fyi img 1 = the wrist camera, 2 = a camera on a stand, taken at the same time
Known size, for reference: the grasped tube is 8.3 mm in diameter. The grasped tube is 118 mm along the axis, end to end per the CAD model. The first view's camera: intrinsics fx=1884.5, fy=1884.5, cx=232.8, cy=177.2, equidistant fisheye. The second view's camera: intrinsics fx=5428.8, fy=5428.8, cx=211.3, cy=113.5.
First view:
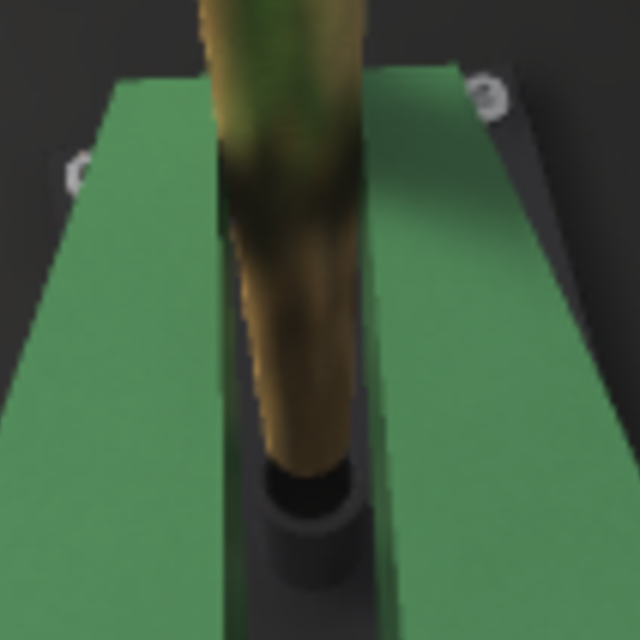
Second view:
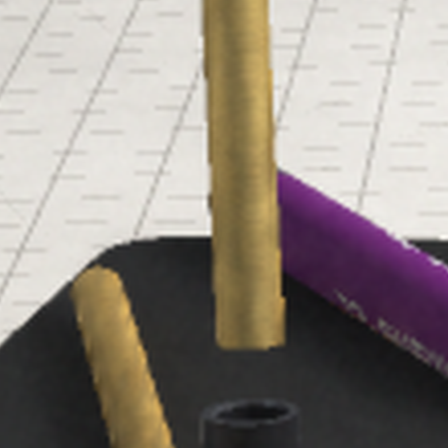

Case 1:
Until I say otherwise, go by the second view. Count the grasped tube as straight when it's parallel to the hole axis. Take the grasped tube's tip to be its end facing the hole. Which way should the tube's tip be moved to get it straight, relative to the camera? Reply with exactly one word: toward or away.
away

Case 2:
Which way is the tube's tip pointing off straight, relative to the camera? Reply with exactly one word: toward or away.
toward

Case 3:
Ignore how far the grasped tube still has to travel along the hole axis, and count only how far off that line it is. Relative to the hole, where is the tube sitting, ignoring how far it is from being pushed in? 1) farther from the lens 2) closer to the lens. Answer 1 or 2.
2
